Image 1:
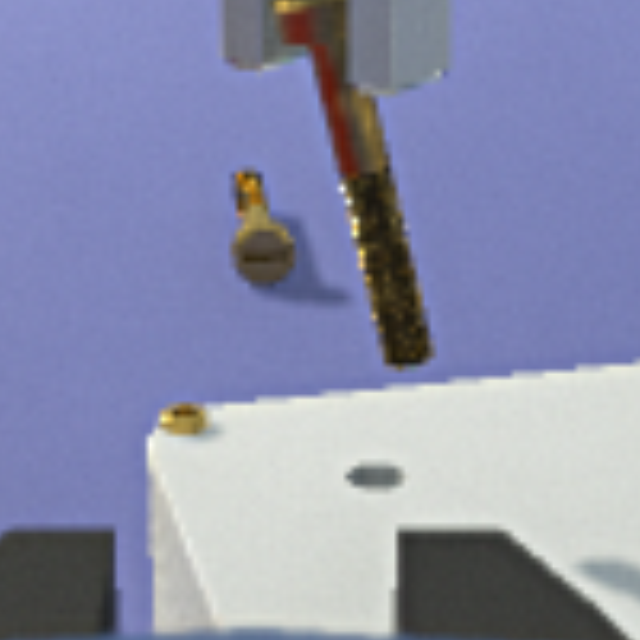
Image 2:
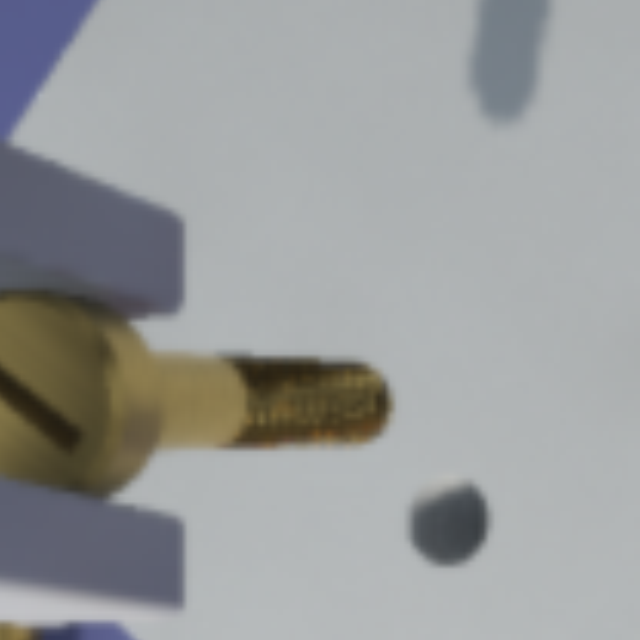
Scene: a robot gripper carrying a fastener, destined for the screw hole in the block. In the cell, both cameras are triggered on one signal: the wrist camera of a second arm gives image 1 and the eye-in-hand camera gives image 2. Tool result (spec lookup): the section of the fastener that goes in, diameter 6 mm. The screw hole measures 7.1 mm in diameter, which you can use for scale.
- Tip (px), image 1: (409, 358)
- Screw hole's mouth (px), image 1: (376, 476)
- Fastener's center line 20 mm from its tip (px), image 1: (370, 192)
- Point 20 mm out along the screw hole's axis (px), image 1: (377, 316)
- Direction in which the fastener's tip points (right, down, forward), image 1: [0.24, 0.91, 0.33]
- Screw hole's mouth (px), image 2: (448, 521)
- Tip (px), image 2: (355, 403)
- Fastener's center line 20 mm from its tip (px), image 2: (225, 401)
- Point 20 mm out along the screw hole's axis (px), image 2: (303, 484)
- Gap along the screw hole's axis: 17.1 mm
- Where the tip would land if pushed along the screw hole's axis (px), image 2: (474, 442)
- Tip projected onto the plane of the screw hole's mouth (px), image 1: (407, 496)
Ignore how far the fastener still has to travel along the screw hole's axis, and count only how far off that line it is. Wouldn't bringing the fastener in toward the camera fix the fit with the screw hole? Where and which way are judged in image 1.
No
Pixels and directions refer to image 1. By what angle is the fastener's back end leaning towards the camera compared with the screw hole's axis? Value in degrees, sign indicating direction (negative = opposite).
+1.0
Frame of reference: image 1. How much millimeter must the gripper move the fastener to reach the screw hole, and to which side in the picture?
3.6 mm to the left
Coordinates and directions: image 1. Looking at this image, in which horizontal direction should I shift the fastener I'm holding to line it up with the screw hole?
To the left.
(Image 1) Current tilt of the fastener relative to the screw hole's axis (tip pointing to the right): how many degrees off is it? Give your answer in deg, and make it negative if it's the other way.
+12.8
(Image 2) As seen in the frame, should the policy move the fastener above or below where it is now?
Below
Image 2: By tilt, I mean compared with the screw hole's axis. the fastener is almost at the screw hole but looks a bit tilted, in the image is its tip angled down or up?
its tip is angled up.
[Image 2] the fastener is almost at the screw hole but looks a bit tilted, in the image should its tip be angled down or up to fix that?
its tip should be angled down.
